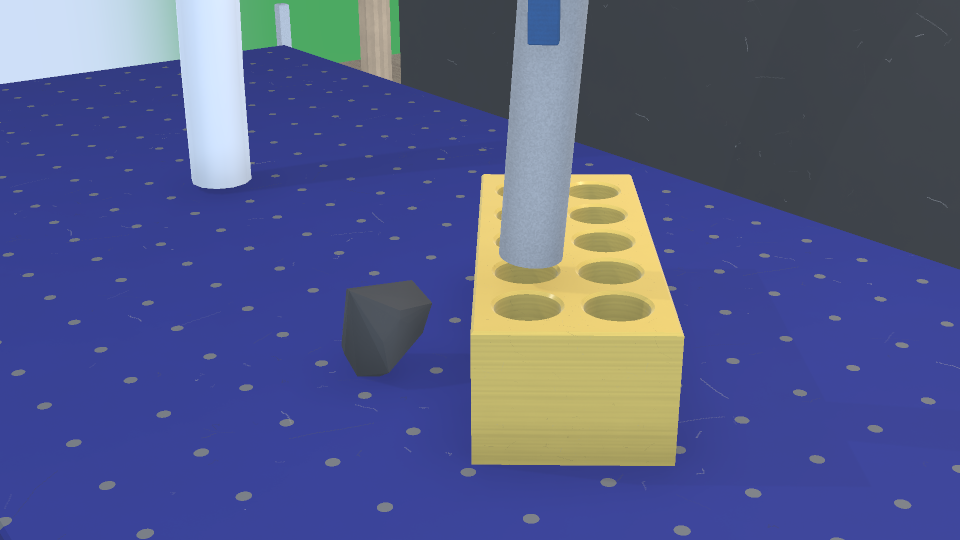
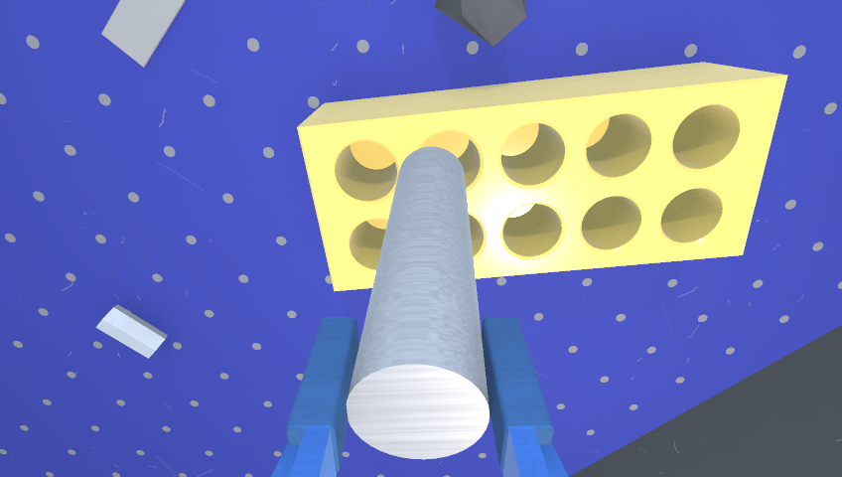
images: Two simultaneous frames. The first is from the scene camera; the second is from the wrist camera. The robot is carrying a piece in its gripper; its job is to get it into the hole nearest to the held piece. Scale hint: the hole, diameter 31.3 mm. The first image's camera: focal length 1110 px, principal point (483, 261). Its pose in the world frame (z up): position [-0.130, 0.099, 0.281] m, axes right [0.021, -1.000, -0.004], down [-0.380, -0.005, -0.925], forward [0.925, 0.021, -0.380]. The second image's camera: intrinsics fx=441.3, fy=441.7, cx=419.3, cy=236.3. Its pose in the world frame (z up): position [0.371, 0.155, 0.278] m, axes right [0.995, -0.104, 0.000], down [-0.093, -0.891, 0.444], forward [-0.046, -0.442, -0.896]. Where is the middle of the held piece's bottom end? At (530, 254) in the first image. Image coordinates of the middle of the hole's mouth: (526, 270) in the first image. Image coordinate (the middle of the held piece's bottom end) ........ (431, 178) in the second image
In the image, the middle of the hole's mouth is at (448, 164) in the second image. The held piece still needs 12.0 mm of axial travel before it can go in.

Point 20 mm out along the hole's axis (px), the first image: (526, 232)
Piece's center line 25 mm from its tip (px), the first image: (535, 207)
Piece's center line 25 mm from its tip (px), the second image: (430, 201)
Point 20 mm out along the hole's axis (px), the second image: (451, 177)
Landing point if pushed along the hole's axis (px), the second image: (430, 170)
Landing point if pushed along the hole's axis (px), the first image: (530, 277)
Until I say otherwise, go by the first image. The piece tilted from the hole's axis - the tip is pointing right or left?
Left
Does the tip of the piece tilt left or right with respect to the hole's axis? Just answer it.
Left
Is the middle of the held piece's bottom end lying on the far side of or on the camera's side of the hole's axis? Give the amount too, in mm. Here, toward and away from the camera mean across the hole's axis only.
9 mm to the camera's side
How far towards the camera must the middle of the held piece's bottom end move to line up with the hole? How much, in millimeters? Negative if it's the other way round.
-9
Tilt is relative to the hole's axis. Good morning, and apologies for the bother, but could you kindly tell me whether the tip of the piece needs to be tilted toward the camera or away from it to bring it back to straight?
Toward
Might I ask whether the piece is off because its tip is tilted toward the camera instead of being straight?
No
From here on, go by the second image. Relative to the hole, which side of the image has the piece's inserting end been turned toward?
Right
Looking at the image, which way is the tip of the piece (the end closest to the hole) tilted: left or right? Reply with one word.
right
